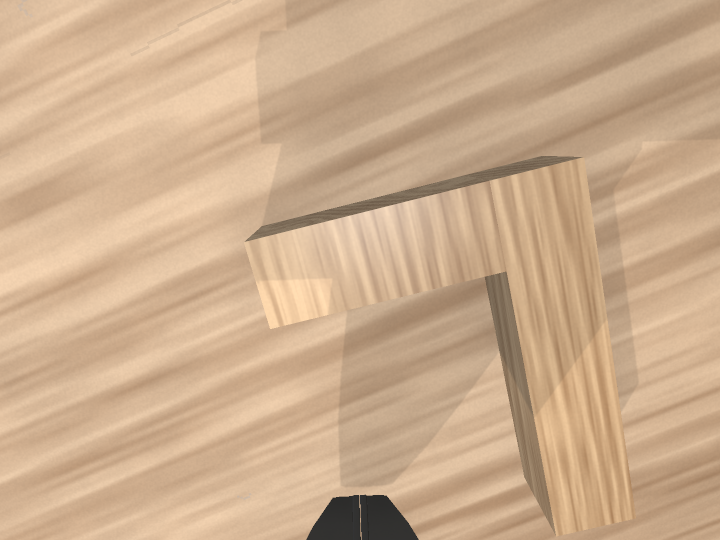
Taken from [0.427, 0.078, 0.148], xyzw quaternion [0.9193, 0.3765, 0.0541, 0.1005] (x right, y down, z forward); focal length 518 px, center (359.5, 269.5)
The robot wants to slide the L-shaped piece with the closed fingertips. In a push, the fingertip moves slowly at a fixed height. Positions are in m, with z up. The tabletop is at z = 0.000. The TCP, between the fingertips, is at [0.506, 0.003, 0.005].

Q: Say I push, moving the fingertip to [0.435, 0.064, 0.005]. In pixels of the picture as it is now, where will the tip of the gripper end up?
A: [332, 206]

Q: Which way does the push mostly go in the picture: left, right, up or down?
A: up

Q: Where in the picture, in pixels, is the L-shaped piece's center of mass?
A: [485, 309]

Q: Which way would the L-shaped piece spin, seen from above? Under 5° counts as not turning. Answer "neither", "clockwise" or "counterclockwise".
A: clockwise

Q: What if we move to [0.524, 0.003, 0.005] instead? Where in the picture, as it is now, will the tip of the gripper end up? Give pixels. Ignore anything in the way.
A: [397, 534]

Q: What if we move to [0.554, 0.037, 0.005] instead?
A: [539, 523]

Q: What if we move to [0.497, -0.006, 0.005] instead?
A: [318, 501]
